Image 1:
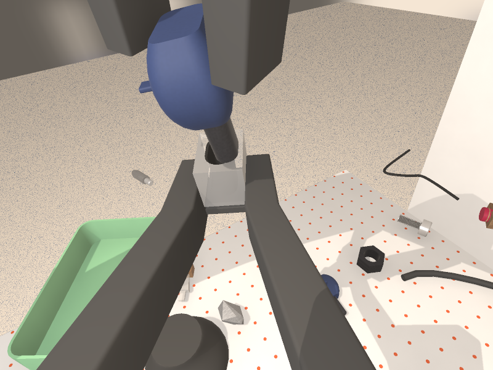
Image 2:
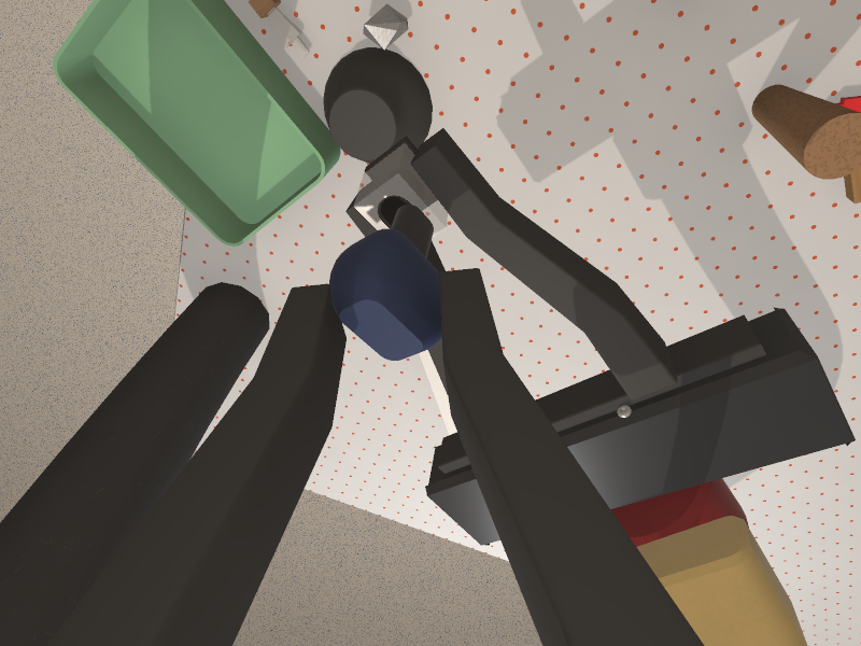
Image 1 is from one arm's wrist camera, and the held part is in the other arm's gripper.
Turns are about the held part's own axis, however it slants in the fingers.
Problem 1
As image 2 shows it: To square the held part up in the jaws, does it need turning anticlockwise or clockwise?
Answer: Clockwise

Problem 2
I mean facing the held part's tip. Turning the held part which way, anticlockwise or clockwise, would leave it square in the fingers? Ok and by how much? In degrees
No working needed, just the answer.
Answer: Anticlockwise, 32°

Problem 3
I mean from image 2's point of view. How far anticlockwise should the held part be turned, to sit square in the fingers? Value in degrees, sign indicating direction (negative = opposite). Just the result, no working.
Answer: -32
